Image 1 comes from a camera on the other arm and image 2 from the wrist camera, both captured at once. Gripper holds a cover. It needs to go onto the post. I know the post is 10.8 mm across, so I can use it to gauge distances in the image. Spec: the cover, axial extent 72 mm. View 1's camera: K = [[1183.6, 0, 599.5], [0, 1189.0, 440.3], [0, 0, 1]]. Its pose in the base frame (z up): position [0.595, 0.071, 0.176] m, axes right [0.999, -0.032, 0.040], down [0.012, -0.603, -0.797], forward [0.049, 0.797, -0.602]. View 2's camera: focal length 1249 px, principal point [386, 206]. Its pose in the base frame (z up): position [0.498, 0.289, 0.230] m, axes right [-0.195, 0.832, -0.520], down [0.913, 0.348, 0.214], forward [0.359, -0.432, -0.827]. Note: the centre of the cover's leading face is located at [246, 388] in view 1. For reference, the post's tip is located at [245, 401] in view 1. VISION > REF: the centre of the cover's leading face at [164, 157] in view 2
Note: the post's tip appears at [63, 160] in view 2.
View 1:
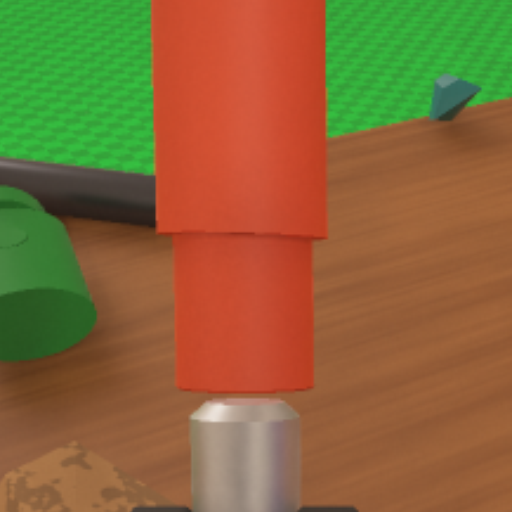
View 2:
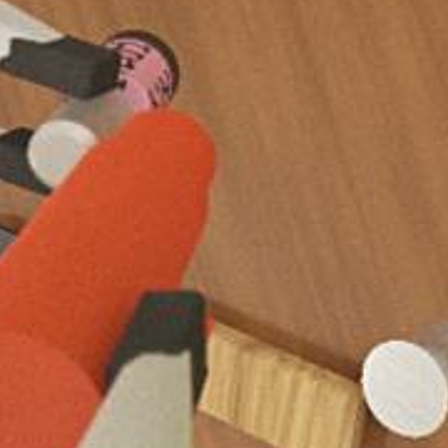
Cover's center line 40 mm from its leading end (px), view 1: [240, 23]
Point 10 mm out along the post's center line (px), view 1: [243, 302]
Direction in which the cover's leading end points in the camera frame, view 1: [-0.02, 0.99, 0.12]
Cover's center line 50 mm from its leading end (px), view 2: [71, 312]
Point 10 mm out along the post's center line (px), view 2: [42, 184]
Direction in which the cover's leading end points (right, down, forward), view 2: [0.03, -0.36, 0.93]
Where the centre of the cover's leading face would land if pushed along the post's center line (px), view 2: [164, 157]
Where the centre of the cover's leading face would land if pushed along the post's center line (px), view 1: [246, 389]
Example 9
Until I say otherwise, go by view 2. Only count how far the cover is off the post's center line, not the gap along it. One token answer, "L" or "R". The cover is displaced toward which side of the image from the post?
R
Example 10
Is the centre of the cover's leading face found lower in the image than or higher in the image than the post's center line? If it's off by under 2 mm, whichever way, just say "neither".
neither
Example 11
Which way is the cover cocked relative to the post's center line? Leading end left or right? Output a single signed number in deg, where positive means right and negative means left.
0
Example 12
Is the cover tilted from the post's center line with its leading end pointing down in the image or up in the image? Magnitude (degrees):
0°
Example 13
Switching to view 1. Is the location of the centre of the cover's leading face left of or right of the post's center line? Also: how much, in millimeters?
0 mm
